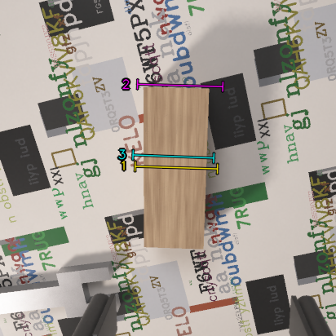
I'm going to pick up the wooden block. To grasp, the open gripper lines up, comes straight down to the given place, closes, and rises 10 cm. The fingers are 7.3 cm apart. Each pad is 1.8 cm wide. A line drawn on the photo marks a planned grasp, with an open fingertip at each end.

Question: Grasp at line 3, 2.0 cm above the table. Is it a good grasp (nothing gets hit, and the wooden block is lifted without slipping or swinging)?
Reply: Yes
